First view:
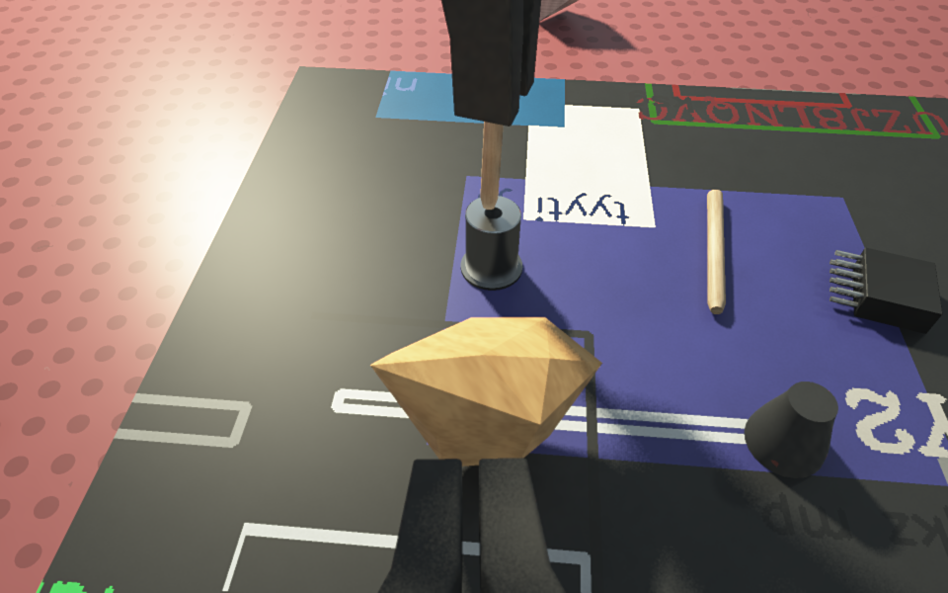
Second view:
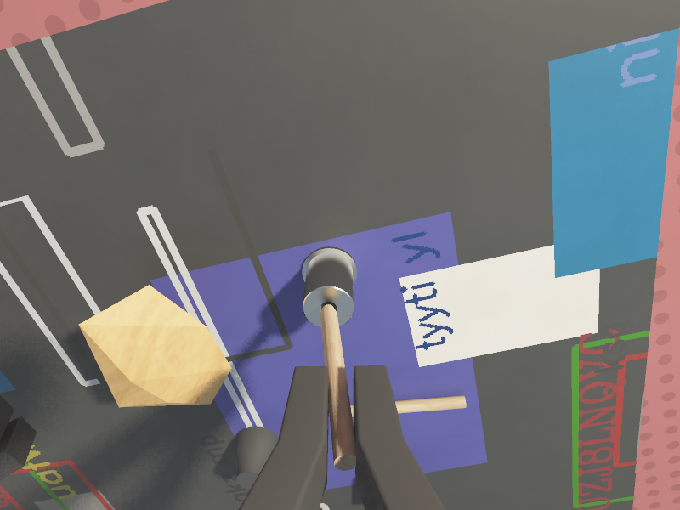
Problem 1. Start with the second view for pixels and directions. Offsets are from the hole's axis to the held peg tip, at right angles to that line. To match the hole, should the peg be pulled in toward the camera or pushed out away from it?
Pushed out

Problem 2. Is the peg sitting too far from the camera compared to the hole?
No

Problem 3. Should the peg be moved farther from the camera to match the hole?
Yes

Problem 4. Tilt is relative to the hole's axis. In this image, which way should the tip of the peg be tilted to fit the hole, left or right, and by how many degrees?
Right, 5 degrees

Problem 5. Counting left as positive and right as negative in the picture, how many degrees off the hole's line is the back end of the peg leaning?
-5°

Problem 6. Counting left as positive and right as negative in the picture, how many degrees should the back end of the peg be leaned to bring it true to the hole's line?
5°
